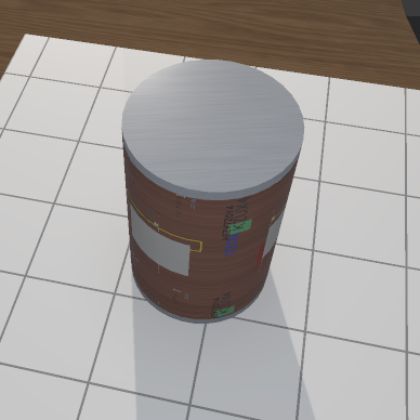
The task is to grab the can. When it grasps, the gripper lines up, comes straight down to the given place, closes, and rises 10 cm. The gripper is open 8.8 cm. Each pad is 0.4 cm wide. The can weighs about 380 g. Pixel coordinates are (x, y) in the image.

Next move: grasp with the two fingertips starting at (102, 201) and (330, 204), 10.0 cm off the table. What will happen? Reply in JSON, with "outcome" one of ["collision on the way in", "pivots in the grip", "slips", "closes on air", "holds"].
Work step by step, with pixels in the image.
Way in: clear.
The fingers overlap it by 1.0 cm from their tips.
They meet a corner or a slope.
That's too steep for friction to hold.
Answer: {"outcome": "slips"}
